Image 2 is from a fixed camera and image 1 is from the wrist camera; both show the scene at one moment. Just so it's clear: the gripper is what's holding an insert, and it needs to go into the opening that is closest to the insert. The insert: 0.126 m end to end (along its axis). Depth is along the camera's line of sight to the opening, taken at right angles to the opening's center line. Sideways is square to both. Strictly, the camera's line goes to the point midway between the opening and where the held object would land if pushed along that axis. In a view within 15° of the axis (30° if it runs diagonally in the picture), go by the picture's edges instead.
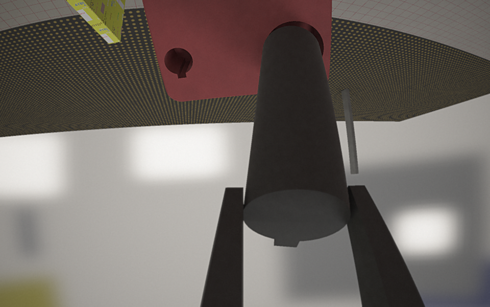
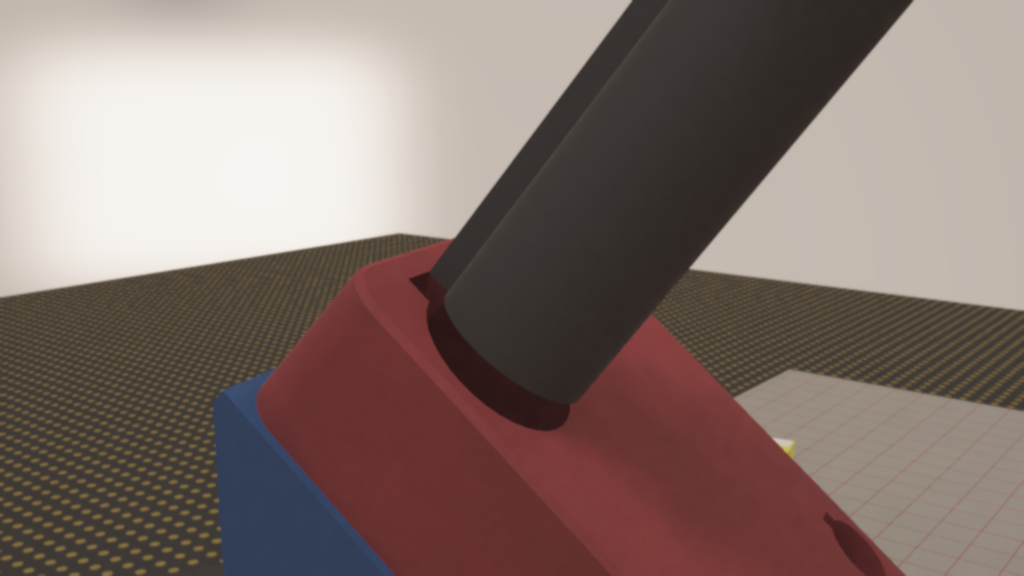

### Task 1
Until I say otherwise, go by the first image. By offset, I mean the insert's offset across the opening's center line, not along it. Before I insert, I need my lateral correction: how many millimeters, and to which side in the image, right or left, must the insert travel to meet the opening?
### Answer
3 mm, right

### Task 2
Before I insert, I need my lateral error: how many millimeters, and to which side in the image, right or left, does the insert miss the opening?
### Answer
3 mm, left

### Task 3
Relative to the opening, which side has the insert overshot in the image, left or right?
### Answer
Left

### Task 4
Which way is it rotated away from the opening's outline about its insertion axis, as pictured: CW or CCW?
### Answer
CW

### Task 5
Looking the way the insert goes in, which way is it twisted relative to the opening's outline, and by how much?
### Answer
Clockwise, 8°

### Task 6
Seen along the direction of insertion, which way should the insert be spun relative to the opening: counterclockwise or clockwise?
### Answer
It should be spun counterclockwise.

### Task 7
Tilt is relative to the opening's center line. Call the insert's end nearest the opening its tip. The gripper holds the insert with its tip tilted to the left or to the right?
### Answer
The tip is tilted to the right.

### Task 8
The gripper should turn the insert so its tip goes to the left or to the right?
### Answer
So the tip goes to the left.

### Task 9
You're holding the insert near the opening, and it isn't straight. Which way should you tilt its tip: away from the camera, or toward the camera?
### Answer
away

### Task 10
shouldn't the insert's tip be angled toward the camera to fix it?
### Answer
no

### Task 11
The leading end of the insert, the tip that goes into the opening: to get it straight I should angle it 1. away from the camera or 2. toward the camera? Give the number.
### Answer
1
